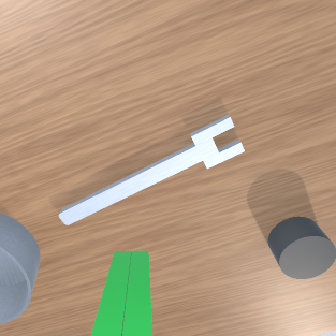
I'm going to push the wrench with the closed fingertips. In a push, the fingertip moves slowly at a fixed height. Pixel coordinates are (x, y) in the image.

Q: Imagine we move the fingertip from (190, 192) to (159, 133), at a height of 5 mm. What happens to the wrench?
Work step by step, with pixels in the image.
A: In the image, it goes mostly up.
The center of mass is at (150, 175).
The push's line passes right of the center of mass.
Pushing up, right of the center of mass, turns it counterclockwise.
Answer: It slides, and turns counterclockwise by about 25° (seen from above).
